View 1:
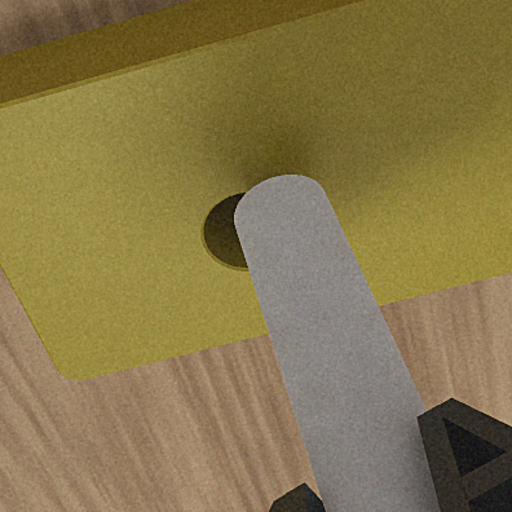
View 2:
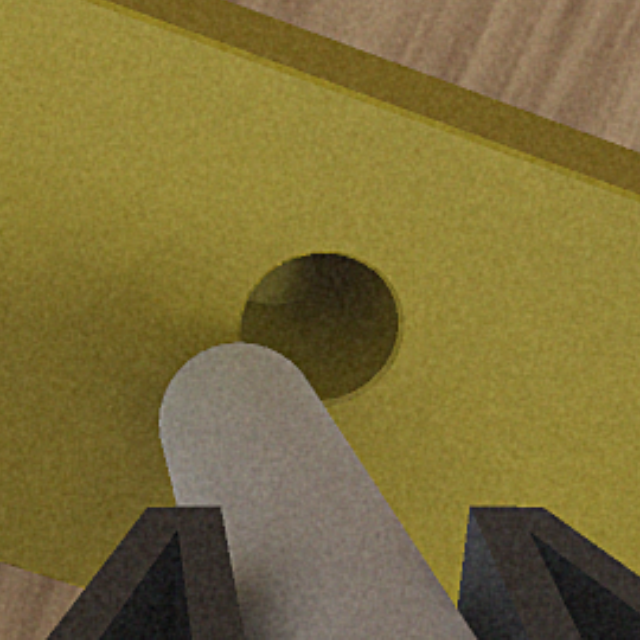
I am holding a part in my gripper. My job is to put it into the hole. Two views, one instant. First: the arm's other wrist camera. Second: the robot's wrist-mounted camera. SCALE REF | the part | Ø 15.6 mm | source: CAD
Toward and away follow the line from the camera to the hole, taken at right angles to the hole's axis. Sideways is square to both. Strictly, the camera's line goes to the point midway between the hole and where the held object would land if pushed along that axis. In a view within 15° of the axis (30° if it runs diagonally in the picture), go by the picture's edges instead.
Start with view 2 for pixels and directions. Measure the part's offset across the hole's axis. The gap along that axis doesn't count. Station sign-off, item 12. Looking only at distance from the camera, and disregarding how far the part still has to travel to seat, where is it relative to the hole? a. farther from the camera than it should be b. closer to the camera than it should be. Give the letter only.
a

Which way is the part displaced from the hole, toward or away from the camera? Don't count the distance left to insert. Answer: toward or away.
away

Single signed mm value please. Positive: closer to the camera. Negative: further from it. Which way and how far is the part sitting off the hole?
-1.4

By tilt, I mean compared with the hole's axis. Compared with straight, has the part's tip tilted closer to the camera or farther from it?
Farther from the camera.

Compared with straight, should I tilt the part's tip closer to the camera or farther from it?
Closer to the camera.

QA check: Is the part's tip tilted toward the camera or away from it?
The tip is tilted 14° away from the camera.

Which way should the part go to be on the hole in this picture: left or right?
right

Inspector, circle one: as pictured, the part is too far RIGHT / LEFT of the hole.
Left
